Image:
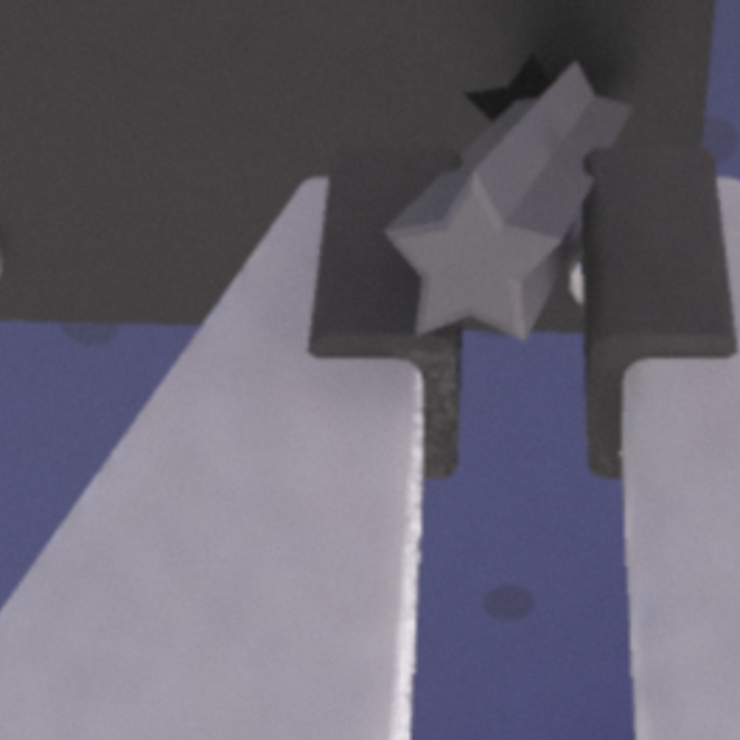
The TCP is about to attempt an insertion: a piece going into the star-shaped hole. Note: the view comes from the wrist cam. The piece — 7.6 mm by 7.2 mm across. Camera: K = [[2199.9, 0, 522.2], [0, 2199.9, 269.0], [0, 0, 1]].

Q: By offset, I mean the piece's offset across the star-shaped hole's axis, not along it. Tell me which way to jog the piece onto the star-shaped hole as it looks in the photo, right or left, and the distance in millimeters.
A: Left, 2.8 millimeters
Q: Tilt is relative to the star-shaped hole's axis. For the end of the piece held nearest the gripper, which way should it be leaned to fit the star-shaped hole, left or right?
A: right
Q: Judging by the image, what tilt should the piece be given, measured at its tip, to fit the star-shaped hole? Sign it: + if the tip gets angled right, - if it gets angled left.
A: -5.7°
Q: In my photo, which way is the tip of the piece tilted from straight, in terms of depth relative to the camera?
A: Away from the camera
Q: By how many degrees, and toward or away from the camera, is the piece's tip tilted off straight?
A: 26.8 degrees, away from the camera.
